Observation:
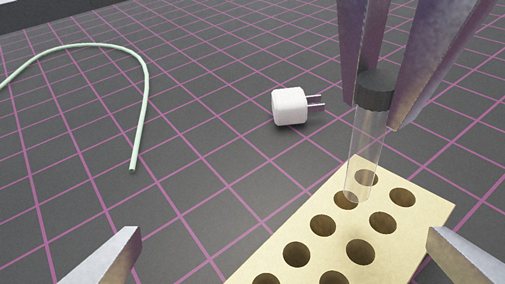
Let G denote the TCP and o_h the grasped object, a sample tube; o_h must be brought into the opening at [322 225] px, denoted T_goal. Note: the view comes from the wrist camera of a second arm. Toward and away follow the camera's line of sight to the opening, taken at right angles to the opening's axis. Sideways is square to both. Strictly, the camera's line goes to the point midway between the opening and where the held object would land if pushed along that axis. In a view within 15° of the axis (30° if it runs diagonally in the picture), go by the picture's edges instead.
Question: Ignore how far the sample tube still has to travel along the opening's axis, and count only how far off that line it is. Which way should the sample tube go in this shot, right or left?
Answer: It should go left.
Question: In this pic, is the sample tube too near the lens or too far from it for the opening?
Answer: Too far
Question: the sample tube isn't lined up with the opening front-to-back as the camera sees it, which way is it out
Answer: back, away from the camera
